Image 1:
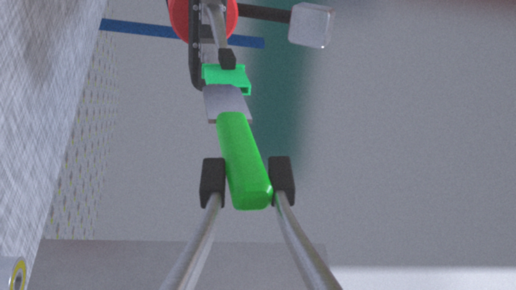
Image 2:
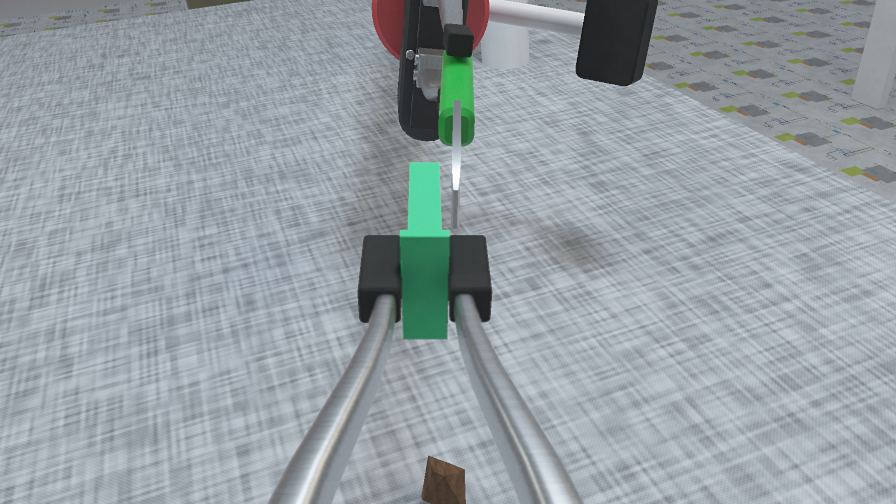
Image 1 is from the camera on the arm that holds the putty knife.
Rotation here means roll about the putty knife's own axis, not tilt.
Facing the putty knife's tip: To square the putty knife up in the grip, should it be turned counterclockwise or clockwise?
clockwise
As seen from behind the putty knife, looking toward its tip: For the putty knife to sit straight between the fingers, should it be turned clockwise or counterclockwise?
counterclockwise
